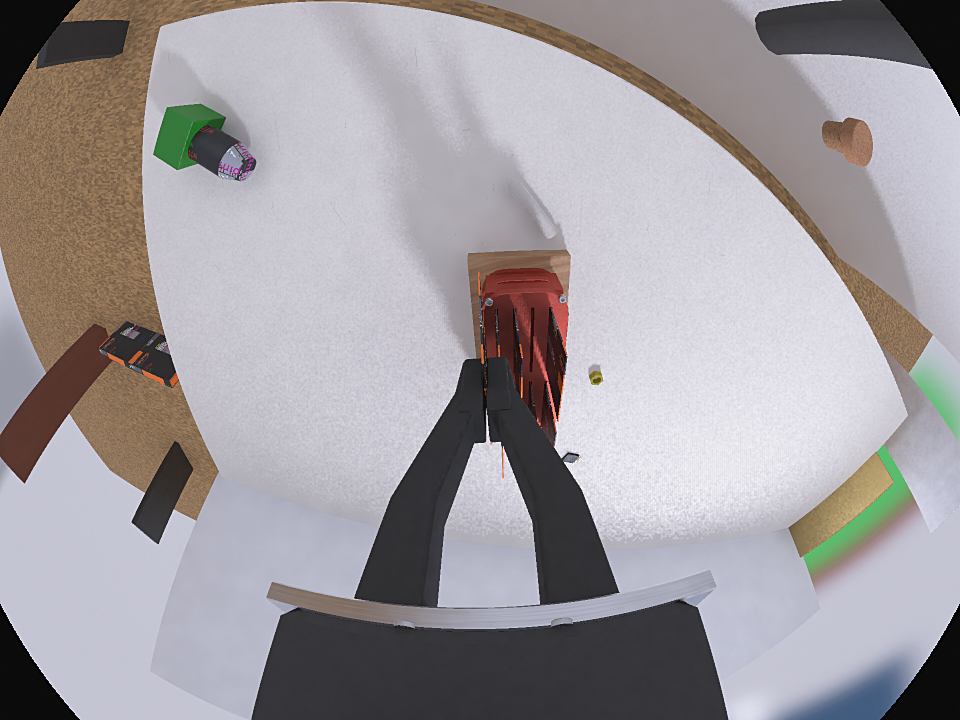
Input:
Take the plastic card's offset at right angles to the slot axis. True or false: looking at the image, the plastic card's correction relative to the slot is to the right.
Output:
True

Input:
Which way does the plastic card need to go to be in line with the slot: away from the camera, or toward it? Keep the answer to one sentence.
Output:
It needs to go away from the camera.

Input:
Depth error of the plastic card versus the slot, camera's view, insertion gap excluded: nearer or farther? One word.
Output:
nearer
